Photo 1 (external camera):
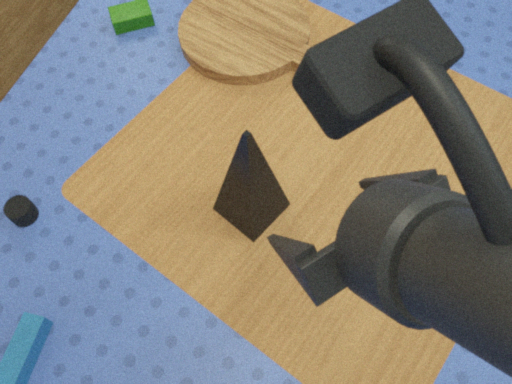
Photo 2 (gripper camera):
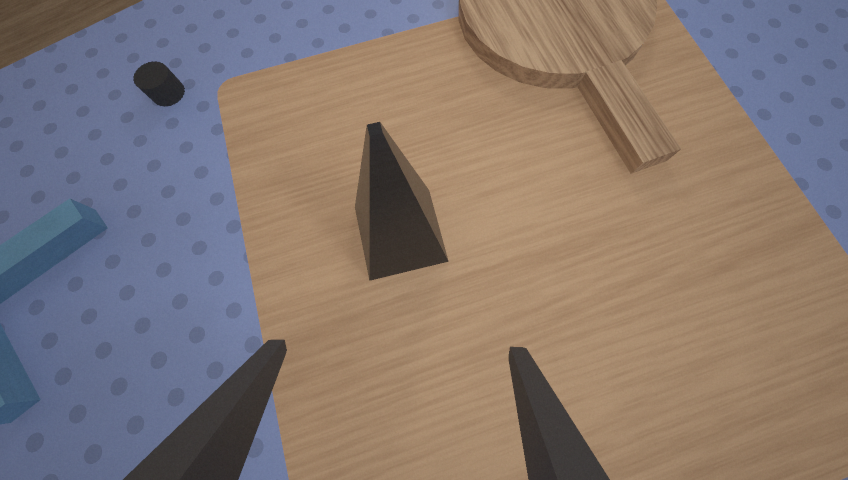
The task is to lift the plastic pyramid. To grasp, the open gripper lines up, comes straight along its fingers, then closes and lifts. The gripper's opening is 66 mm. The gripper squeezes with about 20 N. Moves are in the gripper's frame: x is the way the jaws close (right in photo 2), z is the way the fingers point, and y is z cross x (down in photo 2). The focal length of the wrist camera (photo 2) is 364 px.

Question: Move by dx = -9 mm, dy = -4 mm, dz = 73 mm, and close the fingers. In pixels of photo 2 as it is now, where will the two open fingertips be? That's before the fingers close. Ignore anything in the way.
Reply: (322, 227) and (463, 230)

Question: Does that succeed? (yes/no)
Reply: no

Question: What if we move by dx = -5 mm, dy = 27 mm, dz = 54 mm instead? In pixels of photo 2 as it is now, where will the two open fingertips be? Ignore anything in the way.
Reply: (328, 306) and (471, 310)

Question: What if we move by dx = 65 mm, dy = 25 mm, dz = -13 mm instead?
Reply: (502, 447) and (732, 455)

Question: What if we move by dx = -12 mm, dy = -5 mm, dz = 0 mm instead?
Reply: (241, 330) and (468, 337)

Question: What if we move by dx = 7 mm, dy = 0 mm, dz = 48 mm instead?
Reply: (344, 262) and (504, 266)

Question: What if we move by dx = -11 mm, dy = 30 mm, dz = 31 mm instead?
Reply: (299, 344) and (459, 349)

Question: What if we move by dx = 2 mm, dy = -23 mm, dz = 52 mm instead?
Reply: (329, 206) and (497, 209)

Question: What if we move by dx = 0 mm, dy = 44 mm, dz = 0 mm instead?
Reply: (306, 439) and (494, 446)
